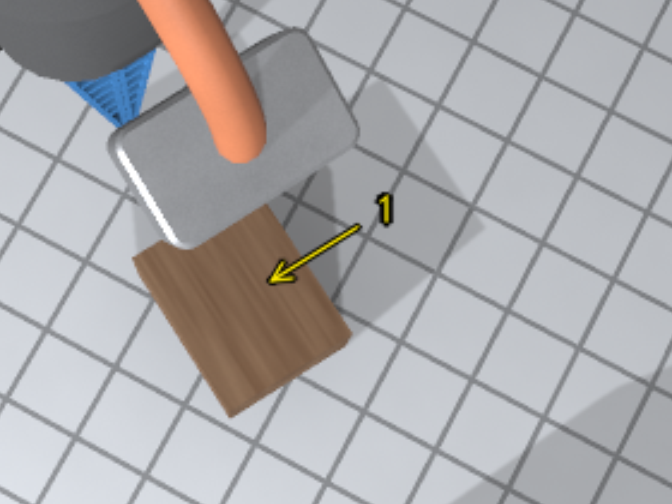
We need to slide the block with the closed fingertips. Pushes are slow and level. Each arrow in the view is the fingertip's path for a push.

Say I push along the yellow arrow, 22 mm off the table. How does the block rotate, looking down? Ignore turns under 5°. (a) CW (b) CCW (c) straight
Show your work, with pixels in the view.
The push goes from [357, 226] to [271, 280].
In the view, it goes mostly left.
The center of mass is at [241, 303].
The push's line passes through the center of mass.
Pushing left, through the center of mass, slides it with almost no turn.
Answer: c
